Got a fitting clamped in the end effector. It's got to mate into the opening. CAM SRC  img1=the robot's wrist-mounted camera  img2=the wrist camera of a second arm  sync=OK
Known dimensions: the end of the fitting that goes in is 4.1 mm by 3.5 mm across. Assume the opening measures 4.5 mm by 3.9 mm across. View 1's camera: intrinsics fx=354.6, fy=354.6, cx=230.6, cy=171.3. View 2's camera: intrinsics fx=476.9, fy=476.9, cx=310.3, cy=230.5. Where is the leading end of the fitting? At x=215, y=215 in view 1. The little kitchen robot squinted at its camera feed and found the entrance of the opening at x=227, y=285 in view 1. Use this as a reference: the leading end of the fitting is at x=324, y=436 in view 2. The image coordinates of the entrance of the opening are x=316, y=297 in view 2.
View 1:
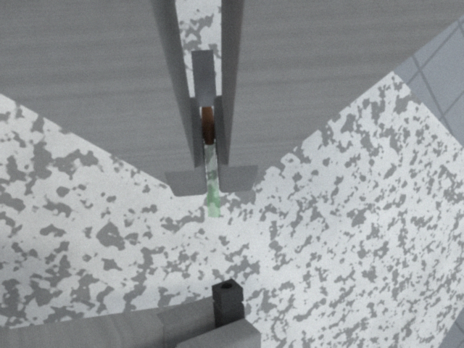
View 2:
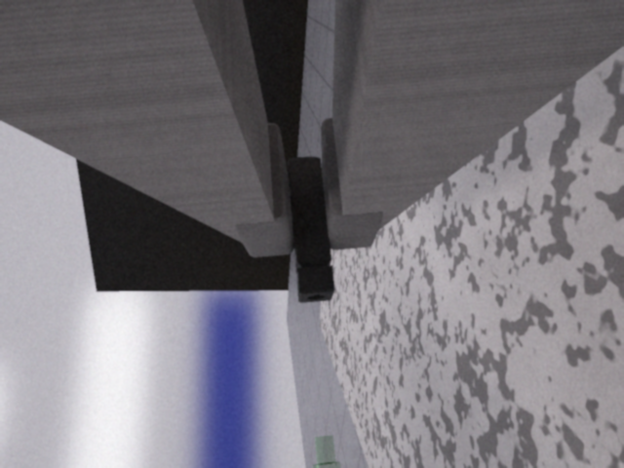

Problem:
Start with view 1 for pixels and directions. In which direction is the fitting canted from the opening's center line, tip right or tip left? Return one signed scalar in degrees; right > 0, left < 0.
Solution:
0.0

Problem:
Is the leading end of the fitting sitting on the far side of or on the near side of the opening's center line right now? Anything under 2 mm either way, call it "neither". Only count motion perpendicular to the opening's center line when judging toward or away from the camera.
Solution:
Near side

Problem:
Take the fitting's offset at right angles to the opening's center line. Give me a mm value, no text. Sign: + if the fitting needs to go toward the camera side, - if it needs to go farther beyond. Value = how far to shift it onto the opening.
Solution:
-2.4

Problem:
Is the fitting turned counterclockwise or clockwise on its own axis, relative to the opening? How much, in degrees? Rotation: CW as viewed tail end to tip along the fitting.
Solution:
24.9° clockwise

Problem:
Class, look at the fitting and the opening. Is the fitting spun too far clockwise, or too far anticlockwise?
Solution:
clockwise

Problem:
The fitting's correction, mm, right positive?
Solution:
2.1 mm

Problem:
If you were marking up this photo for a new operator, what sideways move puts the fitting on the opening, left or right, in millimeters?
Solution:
Right, 2.1 mm

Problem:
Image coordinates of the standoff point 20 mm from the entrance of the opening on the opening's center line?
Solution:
x=223, y=234

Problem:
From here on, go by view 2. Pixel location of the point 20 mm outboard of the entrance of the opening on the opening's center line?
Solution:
x=325, y=393

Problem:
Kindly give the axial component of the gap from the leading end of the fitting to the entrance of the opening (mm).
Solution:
27.9

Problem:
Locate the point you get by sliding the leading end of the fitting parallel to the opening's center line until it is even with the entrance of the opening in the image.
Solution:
x=311, y=294

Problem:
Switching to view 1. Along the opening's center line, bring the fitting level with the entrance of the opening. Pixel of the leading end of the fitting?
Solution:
x=221, y=290
